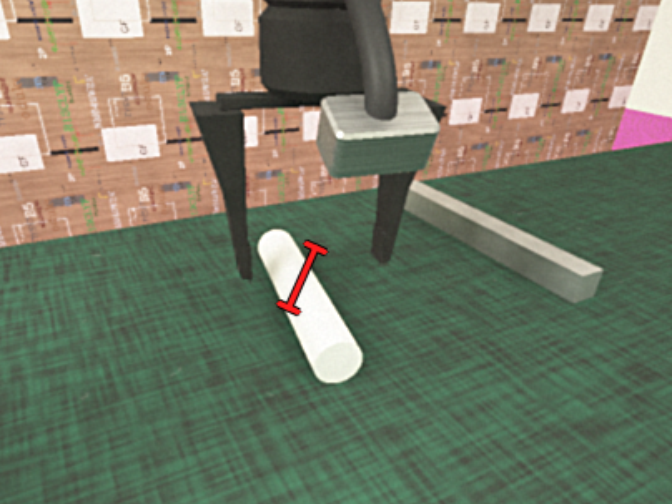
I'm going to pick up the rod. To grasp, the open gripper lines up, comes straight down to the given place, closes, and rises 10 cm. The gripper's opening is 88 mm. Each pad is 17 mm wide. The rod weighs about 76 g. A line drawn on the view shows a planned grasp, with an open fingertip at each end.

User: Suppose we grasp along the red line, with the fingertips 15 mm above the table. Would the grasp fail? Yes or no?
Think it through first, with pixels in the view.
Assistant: Open fingertips: [288, 307] and [315, 247]
Way in: a finger hits the rod at [301, 294].
Answer: Yes
